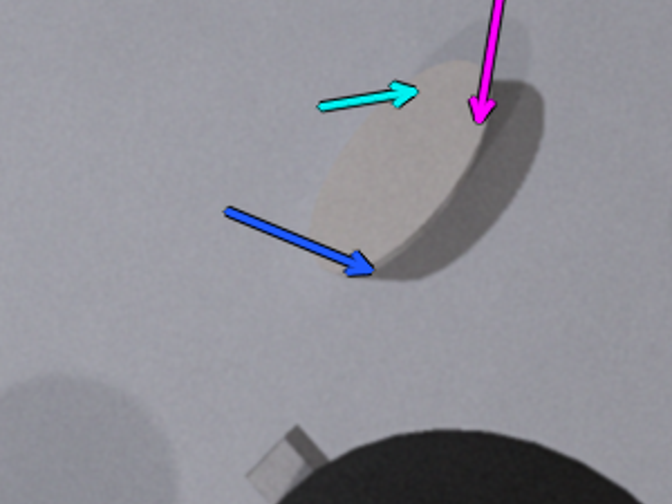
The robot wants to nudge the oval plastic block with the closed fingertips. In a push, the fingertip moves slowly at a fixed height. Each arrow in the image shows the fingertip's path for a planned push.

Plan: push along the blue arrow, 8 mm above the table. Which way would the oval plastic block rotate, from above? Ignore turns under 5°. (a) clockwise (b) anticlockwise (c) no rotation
b
